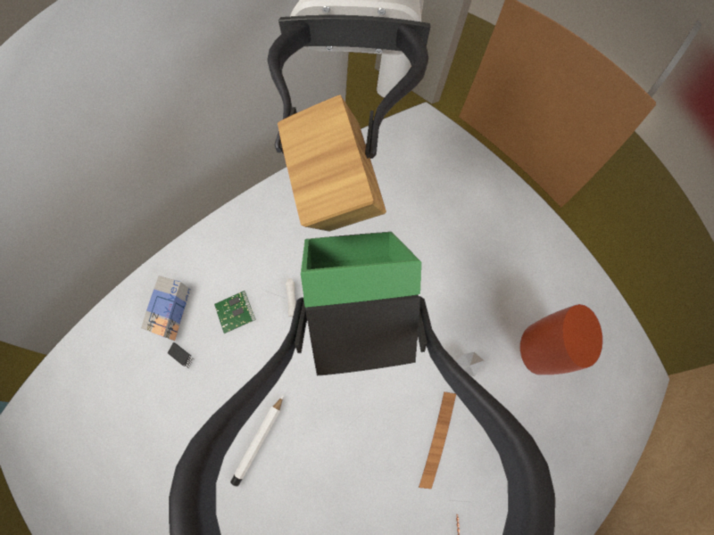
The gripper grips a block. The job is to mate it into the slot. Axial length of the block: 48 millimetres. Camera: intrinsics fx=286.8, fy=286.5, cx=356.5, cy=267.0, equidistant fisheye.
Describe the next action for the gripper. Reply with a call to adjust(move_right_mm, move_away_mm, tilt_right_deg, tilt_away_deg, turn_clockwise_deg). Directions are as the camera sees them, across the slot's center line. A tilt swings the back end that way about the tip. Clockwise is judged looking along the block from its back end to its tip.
adjust(2.0, -11.5, 12, -23, -20)
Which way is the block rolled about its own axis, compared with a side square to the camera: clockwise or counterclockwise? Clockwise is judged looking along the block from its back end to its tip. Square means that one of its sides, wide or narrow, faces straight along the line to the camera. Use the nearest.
Clockwise
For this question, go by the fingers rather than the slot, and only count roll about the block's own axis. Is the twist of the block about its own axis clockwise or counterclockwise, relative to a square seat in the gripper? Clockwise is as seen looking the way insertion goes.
Clockwise
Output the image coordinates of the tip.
[347, 219]
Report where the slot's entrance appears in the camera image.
[354, 247]
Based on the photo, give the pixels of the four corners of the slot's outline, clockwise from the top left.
[308, 239], [388, 232], [414, 259], [306, 269]
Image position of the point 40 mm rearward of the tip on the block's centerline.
[324, 135]
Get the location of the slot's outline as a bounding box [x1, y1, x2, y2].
[306, 232, 414, 269]
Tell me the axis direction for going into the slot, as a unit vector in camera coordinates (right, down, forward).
[0.05, 0.93, 0.37]
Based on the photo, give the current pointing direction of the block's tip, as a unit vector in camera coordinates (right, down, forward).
[0.26, 0.96, -0.02]
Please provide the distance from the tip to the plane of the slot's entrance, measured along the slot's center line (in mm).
8.6 mm
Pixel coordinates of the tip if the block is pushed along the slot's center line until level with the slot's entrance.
[349, 239]
